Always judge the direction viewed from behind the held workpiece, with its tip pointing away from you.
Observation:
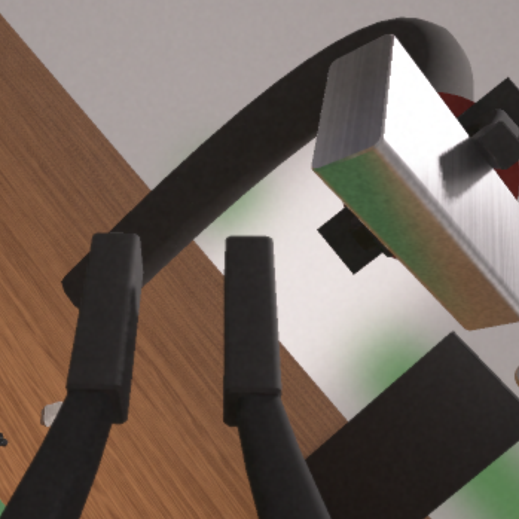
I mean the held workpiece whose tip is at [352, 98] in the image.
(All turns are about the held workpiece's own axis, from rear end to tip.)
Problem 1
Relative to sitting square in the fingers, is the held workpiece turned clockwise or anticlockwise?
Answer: anticlockwise
